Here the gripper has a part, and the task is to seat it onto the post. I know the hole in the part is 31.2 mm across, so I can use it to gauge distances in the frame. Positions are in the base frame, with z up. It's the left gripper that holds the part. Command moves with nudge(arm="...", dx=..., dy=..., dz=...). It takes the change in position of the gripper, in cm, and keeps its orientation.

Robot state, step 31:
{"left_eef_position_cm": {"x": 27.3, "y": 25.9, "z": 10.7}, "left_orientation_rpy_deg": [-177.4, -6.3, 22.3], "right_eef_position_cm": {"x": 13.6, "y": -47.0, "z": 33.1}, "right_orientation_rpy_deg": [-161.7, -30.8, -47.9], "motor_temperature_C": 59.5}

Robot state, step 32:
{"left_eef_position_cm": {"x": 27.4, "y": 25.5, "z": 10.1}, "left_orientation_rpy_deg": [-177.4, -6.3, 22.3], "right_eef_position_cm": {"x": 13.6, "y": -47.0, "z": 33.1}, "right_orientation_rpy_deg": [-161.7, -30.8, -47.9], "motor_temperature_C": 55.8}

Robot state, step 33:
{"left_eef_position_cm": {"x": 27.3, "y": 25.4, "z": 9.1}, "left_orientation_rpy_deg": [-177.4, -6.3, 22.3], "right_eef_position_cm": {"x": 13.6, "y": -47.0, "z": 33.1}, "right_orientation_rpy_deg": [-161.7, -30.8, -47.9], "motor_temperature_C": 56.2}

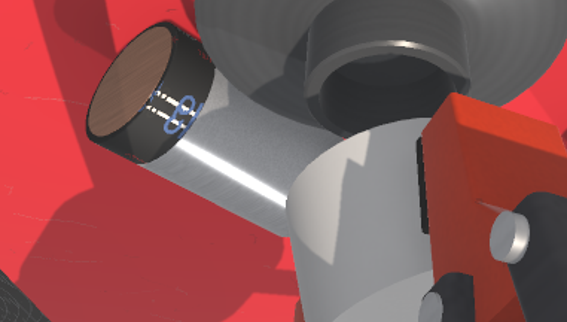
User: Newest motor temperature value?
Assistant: 56.2 C
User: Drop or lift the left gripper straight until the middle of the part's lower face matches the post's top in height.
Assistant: nudge(arm="left", dx=0.0, dy=0.0, dz=-1.7)
